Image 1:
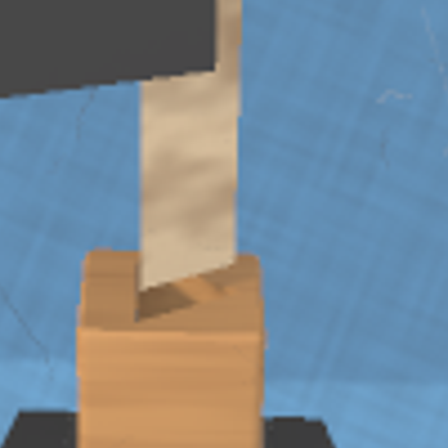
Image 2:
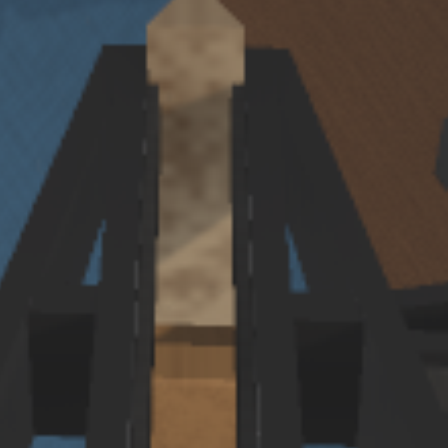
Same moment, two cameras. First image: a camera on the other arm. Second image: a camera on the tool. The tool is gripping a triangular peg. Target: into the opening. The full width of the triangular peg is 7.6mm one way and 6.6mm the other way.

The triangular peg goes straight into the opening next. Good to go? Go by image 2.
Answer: Yes. It's lined up and straight, so guide it straight in.
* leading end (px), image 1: [172, 262]
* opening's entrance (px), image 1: [171, 290]
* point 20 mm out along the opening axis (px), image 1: [175, 35]
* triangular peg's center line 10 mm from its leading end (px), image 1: [173, 137]
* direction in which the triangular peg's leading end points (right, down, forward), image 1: [0.02, 0.91, 0.41]
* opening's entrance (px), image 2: [197, 322]
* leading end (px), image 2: [194, 305]
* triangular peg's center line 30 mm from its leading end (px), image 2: [195, 32]
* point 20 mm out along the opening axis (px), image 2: [198, 149]
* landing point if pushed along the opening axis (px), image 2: [194, 322]
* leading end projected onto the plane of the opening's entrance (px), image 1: [171, 287]
